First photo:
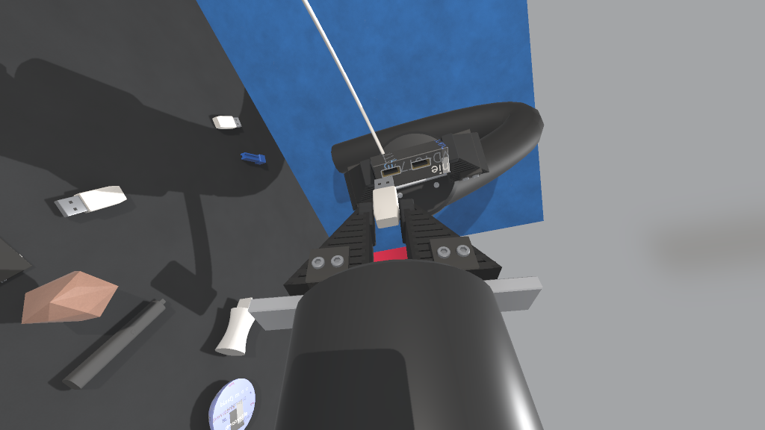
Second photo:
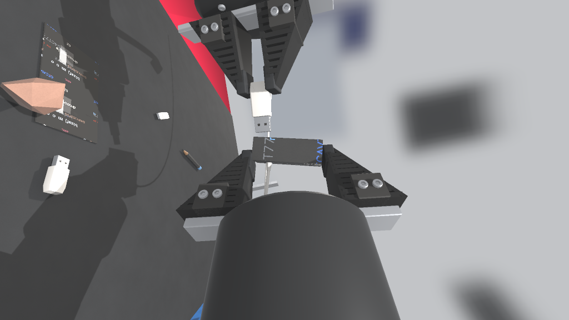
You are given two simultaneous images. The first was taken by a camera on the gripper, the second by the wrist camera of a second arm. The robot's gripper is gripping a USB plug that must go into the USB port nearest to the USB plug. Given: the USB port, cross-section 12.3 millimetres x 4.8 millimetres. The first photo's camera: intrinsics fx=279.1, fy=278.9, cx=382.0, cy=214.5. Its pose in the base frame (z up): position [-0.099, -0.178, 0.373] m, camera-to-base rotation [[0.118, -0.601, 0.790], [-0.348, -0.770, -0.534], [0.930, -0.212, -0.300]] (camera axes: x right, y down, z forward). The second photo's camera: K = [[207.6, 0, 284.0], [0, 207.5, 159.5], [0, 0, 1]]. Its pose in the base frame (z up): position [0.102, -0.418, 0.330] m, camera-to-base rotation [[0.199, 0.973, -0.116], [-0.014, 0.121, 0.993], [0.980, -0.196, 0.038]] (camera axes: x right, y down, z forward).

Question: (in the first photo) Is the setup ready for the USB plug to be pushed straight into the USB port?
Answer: No. Tilt the USB plug's rear end 9° right and 11° closer to the camera, pivoting on its tip. Shift the USB plug 6.4 mm right and 0.9 mm closer to the camera. Then slide it straight in.

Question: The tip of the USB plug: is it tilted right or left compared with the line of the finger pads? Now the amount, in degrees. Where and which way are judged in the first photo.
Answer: 0°

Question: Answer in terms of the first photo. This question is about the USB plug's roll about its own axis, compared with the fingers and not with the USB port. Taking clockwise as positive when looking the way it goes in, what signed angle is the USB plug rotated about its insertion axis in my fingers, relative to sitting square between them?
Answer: -8°

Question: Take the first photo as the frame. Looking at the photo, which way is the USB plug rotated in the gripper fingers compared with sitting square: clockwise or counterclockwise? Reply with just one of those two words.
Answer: counterclockwise
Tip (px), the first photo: (383, 180)
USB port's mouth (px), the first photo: (391, 171)
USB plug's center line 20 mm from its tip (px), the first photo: (385, 201)
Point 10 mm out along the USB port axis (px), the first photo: (393, 178)
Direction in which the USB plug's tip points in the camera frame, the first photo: [-0.05, -0.71, 0.70]
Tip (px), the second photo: (263, 132)
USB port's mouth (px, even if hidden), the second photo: (270, 140)
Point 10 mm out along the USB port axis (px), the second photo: (272, 128)
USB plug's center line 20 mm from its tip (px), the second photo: (261, 106)
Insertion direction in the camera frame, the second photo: [-0.07, 0.99, -0.12]
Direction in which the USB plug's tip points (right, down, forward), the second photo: [0.09, 0.99, 0.07]
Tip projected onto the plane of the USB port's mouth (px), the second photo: (262, 139)
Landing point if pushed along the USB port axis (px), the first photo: (382, 176)
